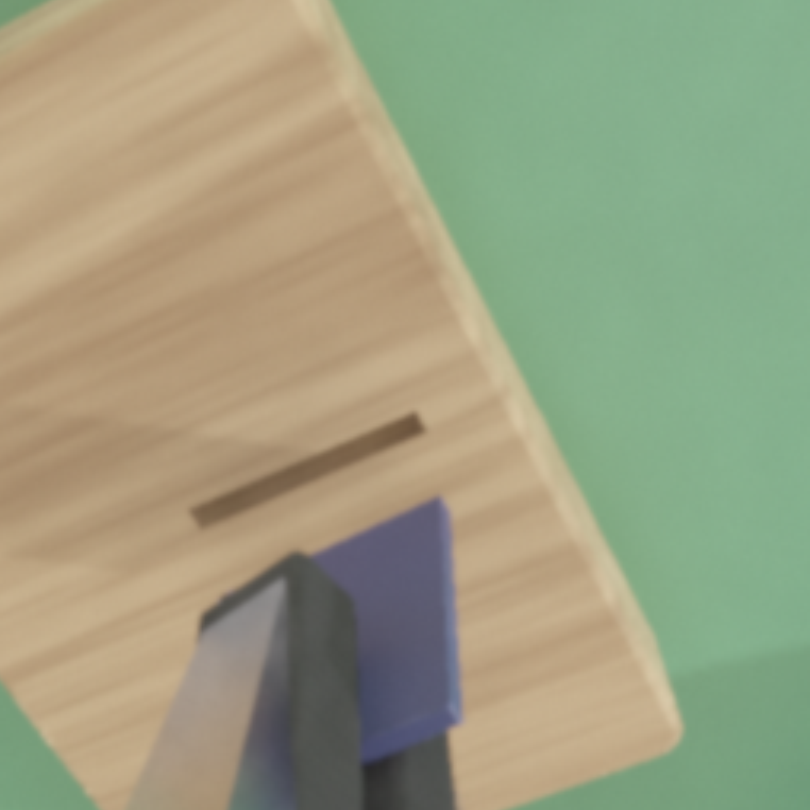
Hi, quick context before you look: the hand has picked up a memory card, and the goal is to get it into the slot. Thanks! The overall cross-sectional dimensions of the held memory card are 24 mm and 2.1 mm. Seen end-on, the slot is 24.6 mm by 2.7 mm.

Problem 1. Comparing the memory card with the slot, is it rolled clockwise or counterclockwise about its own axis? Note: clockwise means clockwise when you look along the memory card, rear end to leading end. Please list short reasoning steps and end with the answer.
Across its leading end, its midline runs from x=225, y=603 to x=445, y=502
Matched to the slot, that would run from x=222, y=598 to x=448, y=507
So it's rolled about 3° counterclockwise
Answer: Counterclockwise

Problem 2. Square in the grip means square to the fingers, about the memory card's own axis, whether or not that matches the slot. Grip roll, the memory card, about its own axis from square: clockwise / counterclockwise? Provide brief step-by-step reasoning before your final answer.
Across its leading end, its midline runs from x=225, y=603 to x=445, y=502
Square in the fingers, that would run from x=238, y=618 to x=433, y=485
So it's rolled about 10° clockwise
Answer: Clockwise

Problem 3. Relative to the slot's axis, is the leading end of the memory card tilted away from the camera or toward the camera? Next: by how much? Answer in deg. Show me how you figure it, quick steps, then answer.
Leading end at x=332, y=553
10 mm back along its center line: x=328, y=612
If it were straight, that would be at x=334, y=619
The difference has a component of 6.6 px toward the camera
At about 8.97 px/mm, that's 6.6 / 8.97 = 0.7 mm
Its rear end leans asin(0.7 / 10) = 4° that way, so its leading end points away from the camera
Answer: 4 degrees away

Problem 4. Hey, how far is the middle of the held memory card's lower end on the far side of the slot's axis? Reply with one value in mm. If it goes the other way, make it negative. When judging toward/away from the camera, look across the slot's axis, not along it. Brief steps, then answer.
Leading end at x=332, y=553, slot at x=305, y=471
Gap along the axis ≈ 4.4 mm
Pushed straight in, it lands at x=332, y=527
Its miss has a component of 55.8 px away from the camera
Scale that way ≈ 8.66 px/mm
Offset = 55.8 / 8.66 = 6.4 mm
Answer: +6.4

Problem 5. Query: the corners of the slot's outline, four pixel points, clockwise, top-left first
x=187, y=509, x=416, y=410, x=428, y=432, x=200, y=529

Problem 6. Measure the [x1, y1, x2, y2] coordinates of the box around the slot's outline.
[187, 410, 428, 529]

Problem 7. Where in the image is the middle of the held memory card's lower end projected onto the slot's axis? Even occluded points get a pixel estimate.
x=305, y=497
